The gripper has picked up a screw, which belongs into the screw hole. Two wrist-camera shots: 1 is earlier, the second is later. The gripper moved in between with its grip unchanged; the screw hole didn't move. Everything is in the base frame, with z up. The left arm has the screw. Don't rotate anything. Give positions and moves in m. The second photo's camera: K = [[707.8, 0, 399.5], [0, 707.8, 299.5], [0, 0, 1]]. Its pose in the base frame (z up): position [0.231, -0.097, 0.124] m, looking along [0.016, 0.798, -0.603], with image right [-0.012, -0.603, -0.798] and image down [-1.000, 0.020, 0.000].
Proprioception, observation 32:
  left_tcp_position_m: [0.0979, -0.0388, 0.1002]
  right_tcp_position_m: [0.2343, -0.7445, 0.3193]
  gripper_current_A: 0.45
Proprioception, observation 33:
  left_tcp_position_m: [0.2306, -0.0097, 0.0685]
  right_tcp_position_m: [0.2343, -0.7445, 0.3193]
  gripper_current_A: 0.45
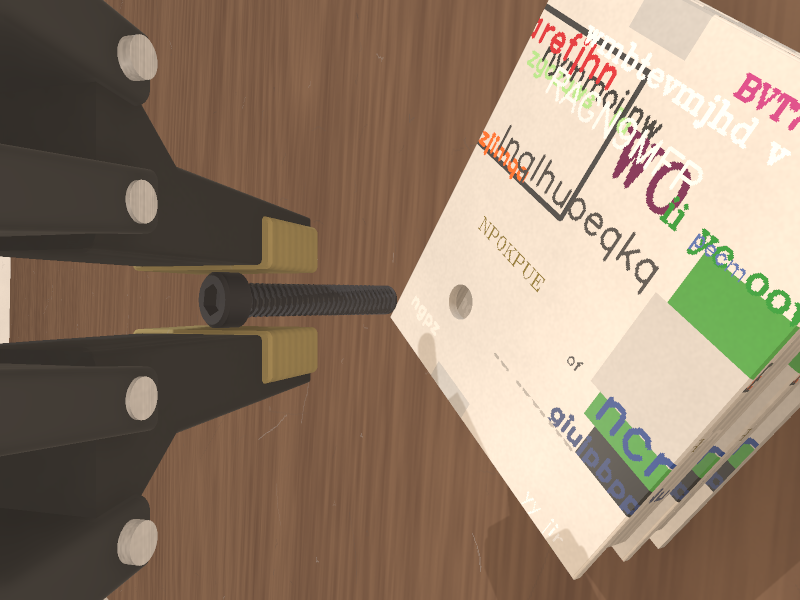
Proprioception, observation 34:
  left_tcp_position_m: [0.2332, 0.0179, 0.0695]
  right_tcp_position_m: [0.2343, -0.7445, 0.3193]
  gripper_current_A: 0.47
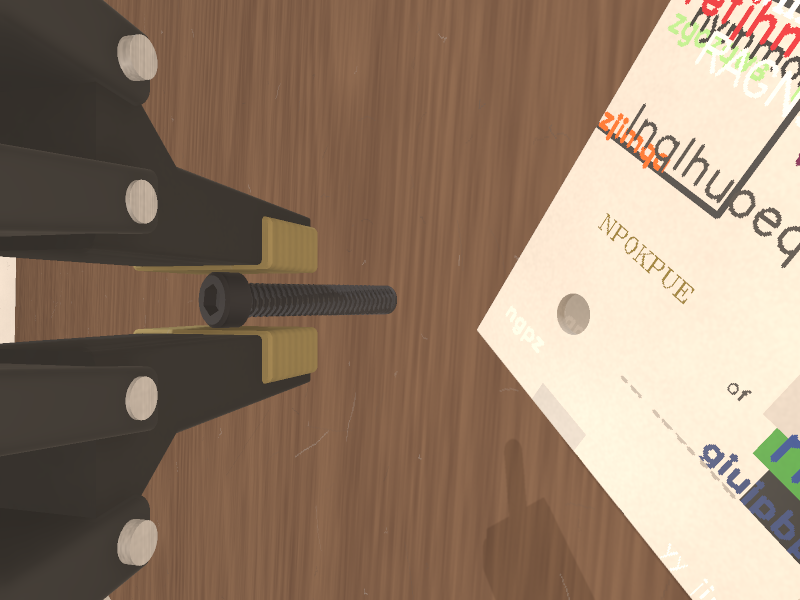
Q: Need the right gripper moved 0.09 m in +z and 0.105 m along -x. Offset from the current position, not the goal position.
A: [-0.1050, 0.0000, 0.0900]
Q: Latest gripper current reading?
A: 0.47 A
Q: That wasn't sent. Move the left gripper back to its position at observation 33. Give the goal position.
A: [0.2306, -0.0097, 0.0685]
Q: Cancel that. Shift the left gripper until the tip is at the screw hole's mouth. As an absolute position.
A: [0.2300, -0.0202, 0.0580]
